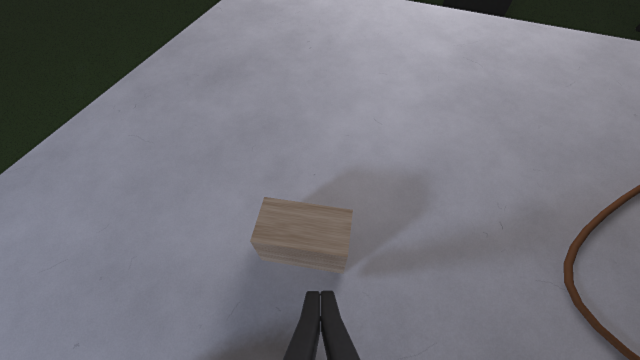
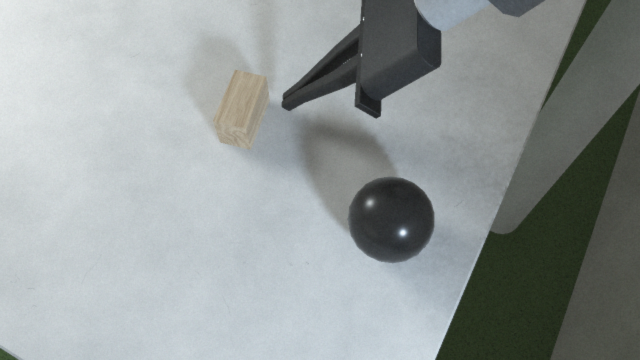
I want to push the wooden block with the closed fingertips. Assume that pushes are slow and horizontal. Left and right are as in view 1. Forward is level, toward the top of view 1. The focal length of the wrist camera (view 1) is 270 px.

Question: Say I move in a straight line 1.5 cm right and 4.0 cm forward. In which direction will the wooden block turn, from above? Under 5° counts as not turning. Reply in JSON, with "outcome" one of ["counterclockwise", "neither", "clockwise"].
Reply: {"outcome": "counterclockwise"}
